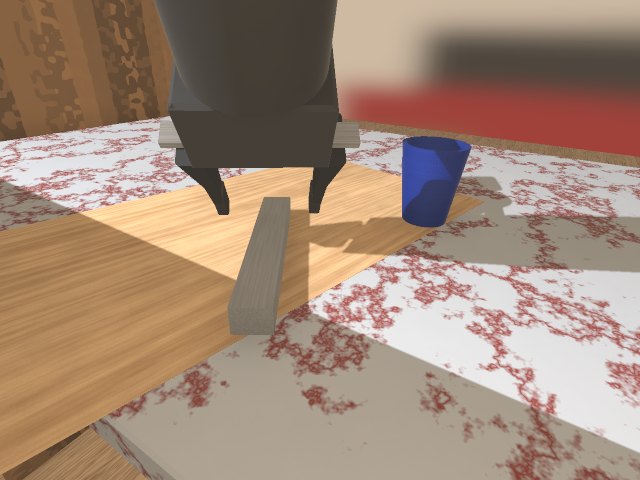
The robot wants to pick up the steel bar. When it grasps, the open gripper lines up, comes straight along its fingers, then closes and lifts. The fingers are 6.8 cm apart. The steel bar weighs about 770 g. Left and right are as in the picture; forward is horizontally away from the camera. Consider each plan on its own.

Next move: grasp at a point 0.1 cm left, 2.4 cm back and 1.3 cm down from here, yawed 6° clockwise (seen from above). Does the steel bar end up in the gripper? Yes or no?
Yes

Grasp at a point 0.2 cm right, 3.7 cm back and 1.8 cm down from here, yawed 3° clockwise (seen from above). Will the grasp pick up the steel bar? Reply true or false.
true

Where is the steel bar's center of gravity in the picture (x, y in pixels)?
(267, 248)

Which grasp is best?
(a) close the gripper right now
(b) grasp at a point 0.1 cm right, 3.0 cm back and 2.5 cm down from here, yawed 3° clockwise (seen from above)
(b)

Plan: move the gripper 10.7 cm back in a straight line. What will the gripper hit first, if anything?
Nothing

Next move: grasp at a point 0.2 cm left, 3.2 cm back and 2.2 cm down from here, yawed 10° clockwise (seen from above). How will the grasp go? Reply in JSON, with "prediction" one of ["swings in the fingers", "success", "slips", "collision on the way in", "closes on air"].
{"prediction": "success"}

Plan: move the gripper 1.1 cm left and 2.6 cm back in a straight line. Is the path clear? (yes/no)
yes

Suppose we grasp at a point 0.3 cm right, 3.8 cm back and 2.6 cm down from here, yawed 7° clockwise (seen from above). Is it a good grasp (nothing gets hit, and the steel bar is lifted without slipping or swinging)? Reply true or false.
true

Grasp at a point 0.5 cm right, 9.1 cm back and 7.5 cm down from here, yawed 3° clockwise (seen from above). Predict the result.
A finger hits the table on the way in.

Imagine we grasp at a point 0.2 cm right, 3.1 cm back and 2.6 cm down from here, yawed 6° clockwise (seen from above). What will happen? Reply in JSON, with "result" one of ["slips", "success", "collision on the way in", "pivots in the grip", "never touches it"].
{"result": "success"}

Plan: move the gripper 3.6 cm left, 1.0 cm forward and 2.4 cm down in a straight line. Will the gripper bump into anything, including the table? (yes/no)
yes

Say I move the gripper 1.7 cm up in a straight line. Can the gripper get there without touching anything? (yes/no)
yes
